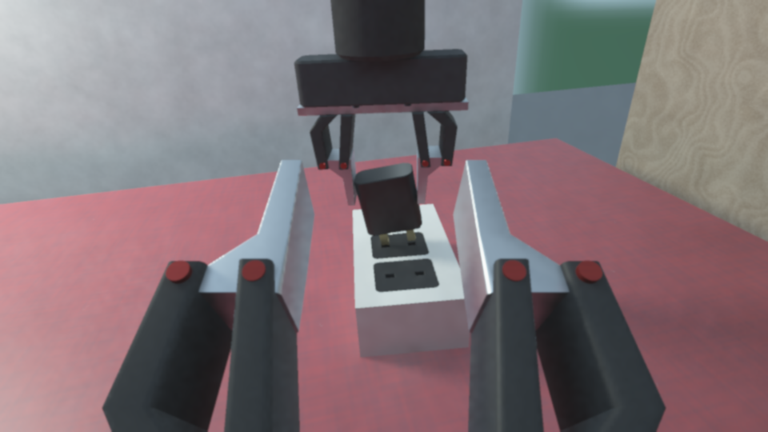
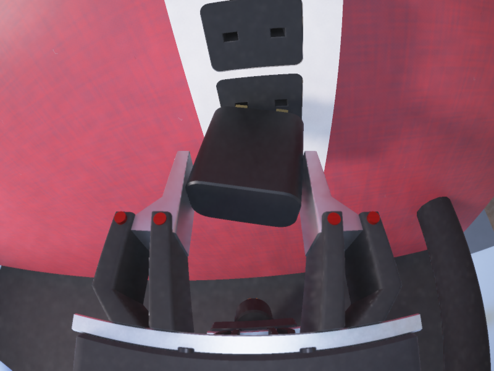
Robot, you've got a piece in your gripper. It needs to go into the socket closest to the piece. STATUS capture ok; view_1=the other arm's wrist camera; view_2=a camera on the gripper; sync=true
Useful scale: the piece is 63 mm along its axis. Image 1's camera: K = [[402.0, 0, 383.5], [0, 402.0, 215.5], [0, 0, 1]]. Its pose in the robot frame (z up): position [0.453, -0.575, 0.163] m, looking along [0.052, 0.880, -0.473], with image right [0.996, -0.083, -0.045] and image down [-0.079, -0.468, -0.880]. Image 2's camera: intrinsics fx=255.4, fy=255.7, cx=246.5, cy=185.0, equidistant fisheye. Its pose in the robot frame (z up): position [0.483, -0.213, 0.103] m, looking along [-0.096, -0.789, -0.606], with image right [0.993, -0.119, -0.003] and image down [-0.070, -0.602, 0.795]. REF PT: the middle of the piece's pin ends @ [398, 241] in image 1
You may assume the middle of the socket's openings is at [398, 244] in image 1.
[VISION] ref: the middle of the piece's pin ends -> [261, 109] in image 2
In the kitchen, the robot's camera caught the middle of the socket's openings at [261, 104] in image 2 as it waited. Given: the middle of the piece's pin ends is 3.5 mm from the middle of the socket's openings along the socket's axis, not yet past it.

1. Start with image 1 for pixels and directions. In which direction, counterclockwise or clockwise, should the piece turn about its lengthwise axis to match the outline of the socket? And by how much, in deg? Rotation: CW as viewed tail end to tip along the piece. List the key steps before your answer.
Across its tip, its midline runs from [381, 244] to [415, 239]
Matched to the socket, that would run from [381, 245] to [415, 237]
So it's rolled about 7° clockwise
Final answer: counterclockwise, 7°
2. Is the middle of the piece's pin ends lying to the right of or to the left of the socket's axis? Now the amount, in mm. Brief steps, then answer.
Tip at [398, 241], socket at [398, 244]
Gap along the axis ≈ 3.5 mm
Pushed straight in, it lands at [398, 245]
Its miss has a component of 0.0 px right
Scale that way ≈ 1.21 px/mm
Offset = 0.0 / 1.21 = 0.0 mm
Final answer: 0.0 mm
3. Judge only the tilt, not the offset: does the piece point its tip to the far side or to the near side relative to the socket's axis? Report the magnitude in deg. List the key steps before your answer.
If it were straight, the piece would be seen about 58° from end-on
It's seen about 57° from end-on
Its tail end leans 58 - 57 = 1° to the near side, so its tip points to the far side
Final answer: far side, 1°
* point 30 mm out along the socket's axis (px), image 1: [397, 212]
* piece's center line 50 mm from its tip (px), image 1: [386, 187]
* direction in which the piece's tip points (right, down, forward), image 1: [0.20, 0.85, 0.48]
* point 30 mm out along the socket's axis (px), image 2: [264, 140]
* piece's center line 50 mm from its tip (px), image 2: [247, 181]
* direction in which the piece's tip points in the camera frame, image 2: [0.16, -0.80, 0.58]
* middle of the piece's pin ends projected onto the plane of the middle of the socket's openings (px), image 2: [261, 105]
